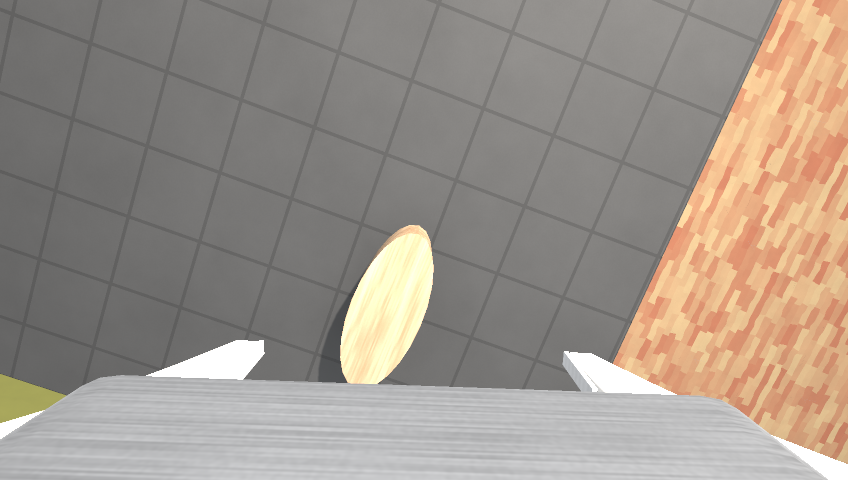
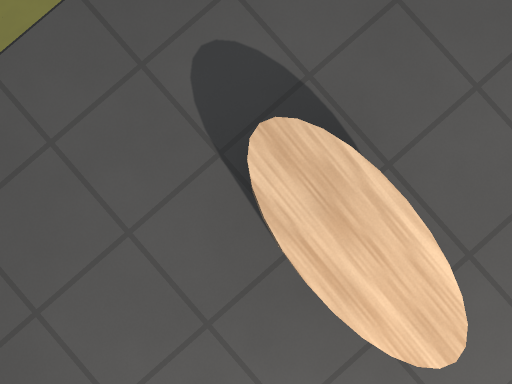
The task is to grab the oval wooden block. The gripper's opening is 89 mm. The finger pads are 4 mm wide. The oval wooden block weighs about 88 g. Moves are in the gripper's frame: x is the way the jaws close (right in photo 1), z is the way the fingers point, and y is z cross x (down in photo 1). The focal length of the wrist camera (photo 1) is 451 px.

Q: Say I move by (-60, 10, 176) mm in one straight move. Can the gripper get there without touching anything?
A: No.

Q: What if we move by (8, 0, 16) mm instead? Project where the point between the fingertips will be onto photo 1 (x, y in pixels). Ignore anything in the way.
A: (438, 334)

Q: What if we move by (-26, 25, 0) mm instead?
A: (327, 427)
